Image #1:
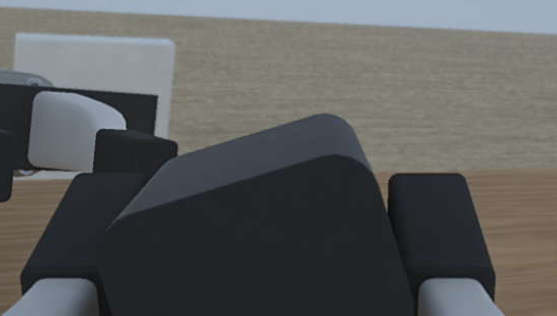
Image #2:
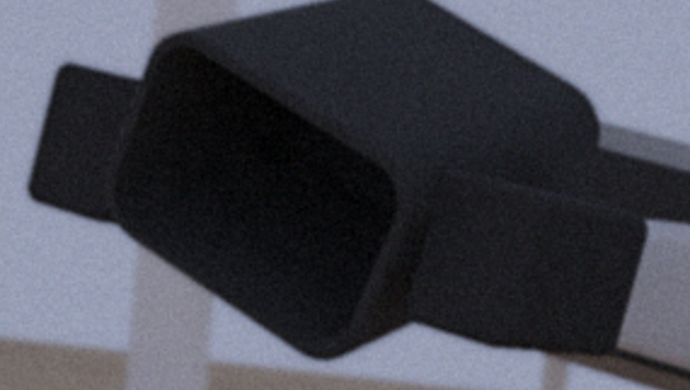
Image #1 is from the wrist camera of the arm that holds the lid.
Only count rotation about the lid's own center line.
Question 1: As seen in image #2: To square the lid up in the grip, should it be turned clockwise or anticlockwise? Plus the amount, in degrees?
17° anticlockwise
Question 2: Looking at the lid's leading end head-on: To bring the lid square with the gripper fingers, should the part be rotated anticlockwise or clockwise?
anticlockwise
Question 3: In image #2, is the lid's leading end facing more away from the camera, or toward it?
toward
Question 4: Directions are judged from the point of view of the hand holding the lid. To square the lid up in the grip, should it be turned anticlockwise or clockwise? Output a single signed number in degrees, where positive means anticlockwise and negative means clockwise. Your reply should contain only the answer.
-17
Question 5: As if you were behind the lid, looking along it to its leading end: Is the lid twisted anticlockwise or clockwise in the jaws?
anticlockwise
